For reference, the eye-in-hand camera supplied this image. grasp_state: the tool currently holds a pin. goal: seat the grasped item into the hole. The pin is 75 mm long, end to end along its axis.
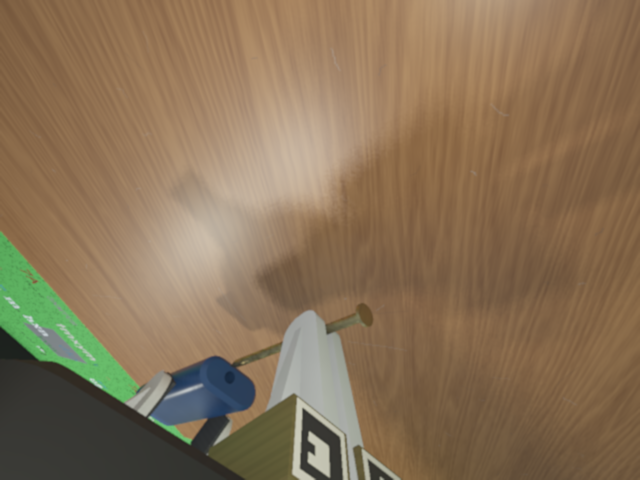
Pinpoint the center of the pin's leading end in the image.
(230, 366)
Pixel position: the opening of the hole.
(229, 377)
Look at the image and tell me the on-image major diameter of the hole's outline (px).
13 px
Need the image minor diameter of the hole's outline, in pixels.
10 px
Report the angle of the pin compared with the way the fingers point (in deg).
69.8°
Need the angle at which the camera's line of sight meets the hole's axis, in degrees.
32.5°
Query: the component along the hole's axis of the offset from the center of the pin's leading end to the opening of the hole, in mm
4.0 mm
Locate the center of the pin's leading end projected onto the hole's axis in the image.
(234, 375)
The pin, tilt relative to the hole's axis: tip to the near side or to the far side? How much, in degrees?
Near side, 1.5°
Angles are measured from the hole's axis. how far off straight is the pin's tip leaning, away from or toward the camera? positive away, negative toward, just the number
-1.5°
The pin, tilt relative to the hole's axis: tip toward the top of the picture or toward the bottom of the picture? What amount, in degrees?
Down, 0.7°
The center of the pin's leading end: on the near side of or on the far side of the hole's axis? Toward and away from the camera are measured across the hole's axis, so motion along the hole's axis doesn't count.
Near side
